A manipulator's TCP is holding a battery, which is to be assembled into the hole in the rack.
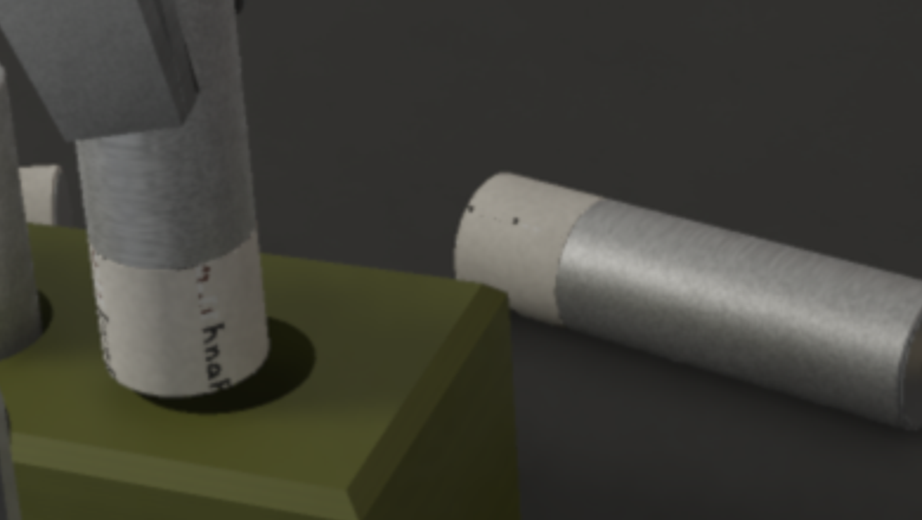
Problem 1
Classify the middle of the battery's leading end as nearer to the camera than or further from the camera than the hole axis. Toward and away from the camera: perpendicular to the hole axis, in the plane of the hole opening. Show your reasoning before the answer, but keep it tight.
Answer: Lower end at x=186, y=355, hole at x=220, y=362
Gap along the axis ≈ 1.8 mm
Pushed straight in, it lands at x=188, y=373
Its miss has a component of 7.5 px nearer to the camera
Scale that way ≈ 6.0 px/mm
Offset = 7.5 / 6.0 = 1.2 mm
Answer: nearer

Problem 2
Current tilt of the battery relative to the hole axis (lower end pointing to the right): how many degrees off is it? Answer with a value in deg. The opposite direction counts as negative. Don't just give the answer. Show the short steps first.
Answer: Lower end at x=186, y=355
20 mm back along its center line: x=163, y=151
If it were straight, that would be at x=163, y=151
The difference has a component of 0.0 px to the left
At about 11.94 px/mm, that's 0.0 / 11.94 = 0.0 mm
Its top leans asin(0.0 / 20) = 0° that way
Answer: 0
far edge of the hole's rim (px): x=214, y=314
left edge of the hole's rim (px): x=125, y=372
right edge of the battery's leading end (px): x=268, y=346
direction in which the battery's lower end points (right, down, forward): [0.13, 0.89, 0.44]
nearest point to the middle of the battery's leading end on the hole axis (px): x=218, y=344
